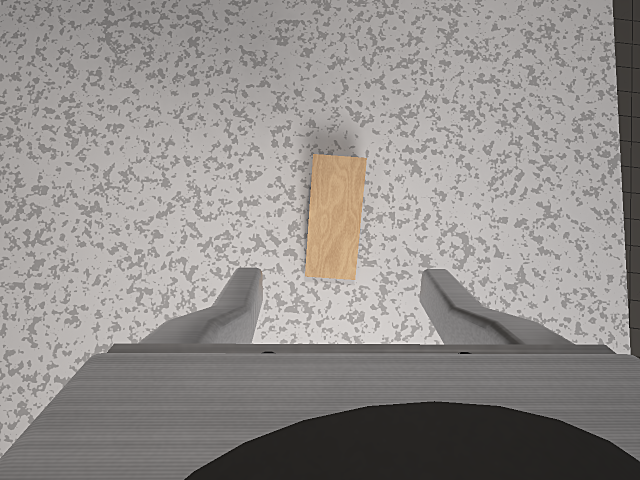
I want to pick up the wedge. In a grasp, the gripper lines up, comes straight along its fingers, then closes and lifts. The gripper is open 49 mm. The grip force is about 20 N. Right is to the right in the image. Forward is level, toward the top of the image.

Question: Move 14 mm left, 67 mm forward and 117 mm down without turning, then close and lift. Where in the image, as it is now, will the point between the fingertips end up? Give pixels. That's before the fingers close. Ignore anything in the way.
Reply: (304, 177)

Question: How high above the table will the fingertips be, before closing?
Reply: 10 mm

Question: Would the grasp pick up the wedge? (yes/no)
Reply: no
